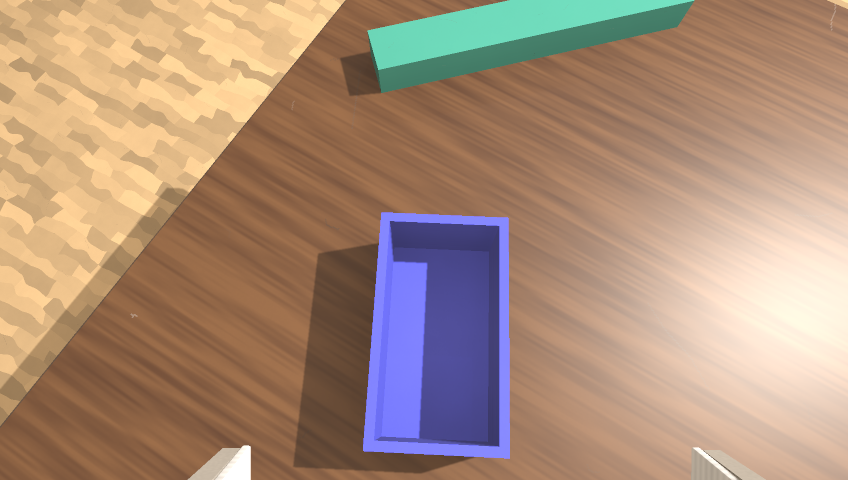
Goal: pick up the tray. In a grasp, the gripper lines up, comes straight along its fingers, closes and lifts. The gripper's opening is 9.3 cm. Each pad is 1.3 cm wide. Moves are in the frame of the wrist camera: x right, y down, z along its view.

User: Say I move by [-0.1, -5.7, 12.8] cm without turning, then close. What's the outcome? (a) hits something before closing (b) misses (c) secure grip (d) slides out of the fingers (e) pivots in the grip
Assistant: c

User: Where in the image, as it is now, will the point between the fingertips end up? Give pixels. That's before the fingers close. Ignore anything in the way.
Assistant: [442, 225]

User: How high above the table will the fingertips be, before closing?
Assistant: 3.2 cm
